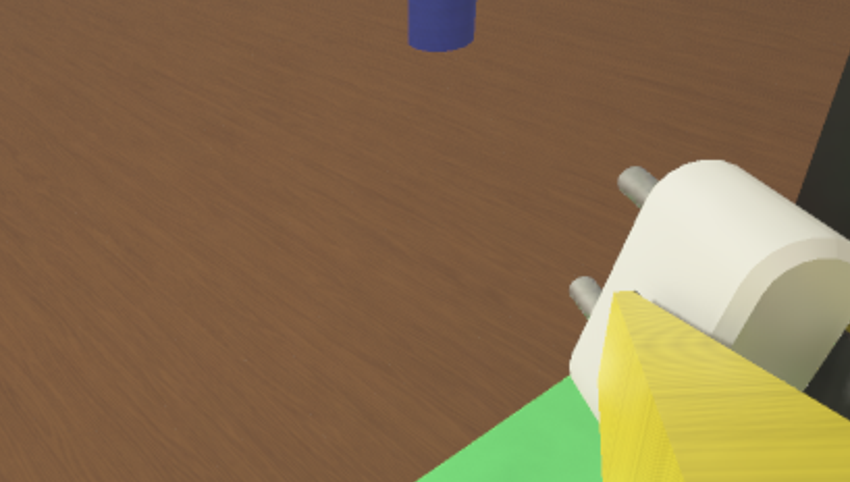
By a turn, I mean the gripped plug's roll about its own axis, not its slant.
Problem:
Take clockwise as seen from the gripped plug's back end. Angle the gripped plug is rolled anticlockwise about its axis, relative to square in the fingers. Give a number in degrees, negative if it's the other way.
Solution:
-13
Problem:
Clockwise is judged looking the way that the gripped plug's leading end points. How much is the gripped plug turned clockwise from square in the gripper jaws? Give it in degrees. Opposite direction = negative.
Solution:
13
